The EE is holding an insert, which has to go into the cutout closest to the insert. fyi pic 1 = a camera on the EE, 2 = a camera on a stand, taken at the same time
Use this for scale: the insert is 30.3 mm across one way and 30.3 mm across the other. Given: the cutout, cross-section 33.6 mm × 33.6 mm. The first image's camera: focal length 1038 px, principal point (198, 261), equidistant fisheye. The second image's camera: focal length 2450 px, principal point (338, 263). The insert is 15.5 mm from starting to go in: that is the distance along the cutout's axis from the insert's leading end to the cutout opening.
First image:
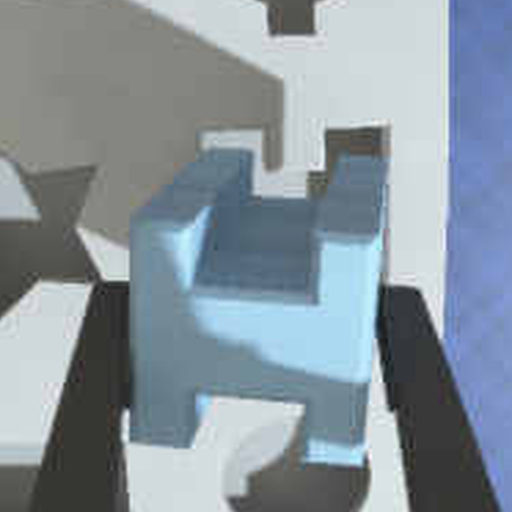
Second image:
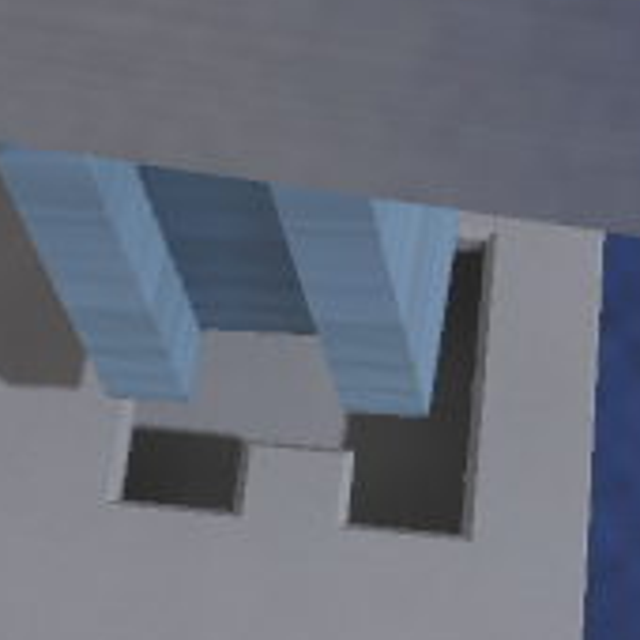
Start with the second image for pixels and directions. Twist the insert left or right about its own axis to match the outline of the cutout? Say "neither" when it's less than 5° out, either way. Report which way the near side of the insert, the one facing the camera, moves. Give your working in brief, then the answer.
Across its tip, its midline runs from (154, 268) to (439, 281)
Matched to the cutout, that would run from (153, 275) to (440, 275)
So it's rolled about 3° left
=> neither
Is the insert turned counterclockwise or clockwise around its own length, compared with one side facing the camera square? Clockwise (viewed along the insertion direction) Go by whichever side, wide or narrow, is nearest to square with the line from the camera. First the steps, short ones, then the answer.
Across its tip, its midline runs from (154, 268) to (439, 281)
Square to the camera, that would run from (155, 320) to (434, 229)
So it's rolled about 25° clockwise
=> clockwise
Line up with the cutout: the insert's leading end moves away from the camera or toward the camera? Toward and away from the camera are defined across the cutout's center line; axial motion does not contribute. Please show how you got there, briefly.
The second image: tip at (295, 275), cutout at (308, 361)
The first image: tip at (294, 237), cutout at (295, 218)
Let g be the gap along the axis, d the offset away from the second image's camera, and s the offset to the right in the second image
s ≈ -1.5 mm
In the second image it looks 8.2 mm out along the axis: 0.47 g + 0.88 d + 0.01 s = 8.2
In the first image it looks 3.0 mm out along the axis: 0.27 g - 0.94 d + 0.21 s = 3.0
Solving: g = 15.7 mm, d = 1.0 mm
=> toward
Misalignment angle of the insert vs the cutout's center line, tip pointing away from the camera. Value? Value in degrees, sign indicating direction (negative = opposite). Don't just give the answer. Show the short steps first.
Tip at (295, 275)
10 mm back along its center line: (275, 216)
If it were straight, that would be at (296, 220)
The difference has a component of 4.3 px away from the camera
At about 9.3 px/mm, that's 4.3 / 9.3 = 0.5 mm
Its rear end leans asin(0.5 / 10) = 3° that way, so its tip points toward the camera
=> -3
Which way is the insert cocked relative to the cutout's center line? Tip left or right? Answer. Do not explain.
right
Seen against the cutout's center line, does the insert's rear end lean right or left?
left
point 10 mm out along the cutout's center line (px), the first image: (300, 233)
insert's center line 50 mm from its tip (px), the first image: (252, 336)
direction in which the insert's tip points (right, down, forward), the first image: [0.19, -0.27, 0.94]
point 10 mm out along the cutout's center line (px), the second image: (309, 312)
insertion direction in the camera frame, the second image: [-0.03, 0.51, 0.86]
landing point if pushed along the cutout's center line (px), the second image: (293, 352)
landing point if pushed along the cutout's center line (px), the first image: (287, 214)
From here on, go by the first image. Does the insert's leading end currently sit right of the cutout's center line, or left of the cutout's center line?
left
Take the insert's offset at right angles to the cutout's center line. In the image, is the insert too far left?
Yes
